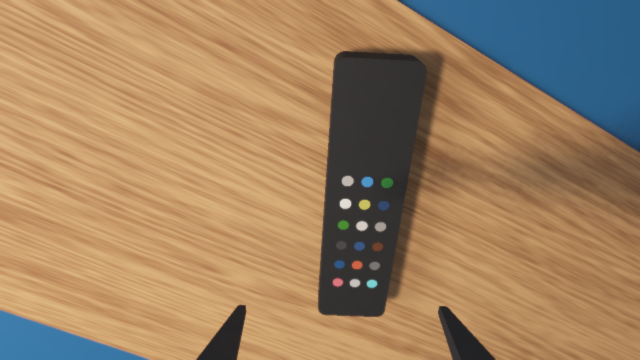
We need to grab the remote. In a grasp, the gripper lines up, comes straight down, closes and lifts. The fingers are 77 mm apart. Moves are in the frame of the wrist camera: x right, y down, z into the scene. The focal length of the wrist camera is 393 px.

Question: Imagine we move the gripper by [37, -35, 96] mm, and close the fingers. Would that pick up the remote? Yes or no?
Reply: No

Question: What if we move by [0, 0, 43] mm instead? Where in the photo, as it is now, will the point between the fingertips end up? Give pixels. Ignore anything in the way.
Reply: [337, 281]

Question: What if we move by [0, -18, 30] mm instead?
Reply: [338, 249]

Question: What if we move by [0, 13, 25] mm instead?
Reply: [339, 319]

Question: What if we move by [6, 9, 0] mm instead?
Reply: [357, 331]

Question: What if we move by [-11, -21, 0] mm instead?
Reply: [315, 255]

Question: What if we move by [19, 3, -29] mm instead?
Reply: [405, 348]
